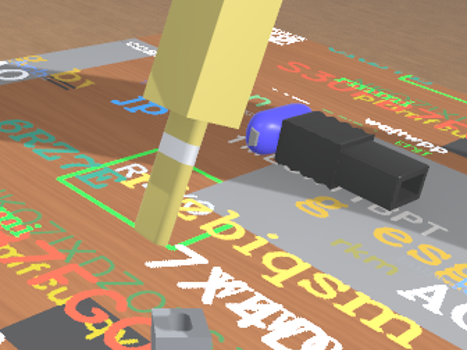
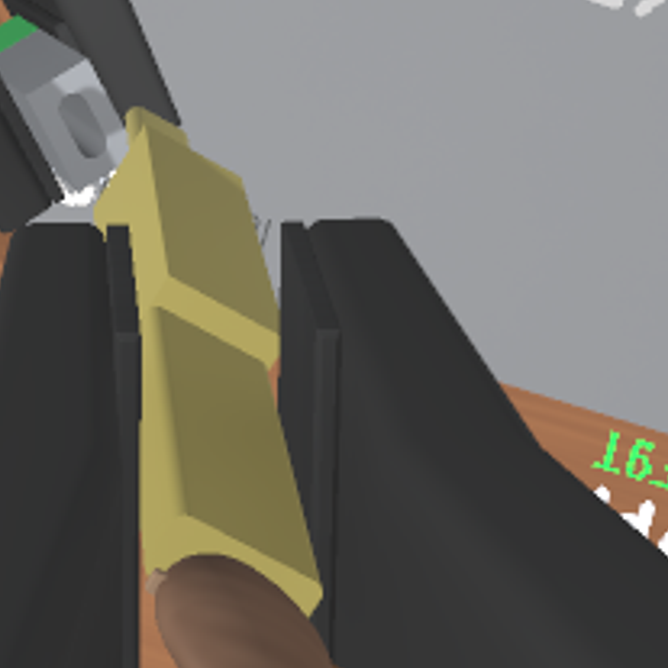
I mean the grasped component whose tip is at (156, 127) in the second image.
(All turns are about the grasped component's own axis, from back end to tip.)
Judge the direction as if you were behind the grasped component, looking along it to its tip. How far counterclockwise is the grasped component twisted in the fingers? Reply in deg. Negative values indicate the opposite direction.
-31
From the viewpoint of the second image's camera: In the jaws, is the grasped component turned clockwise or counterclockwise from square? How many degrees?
Clockwise, 31 degrees
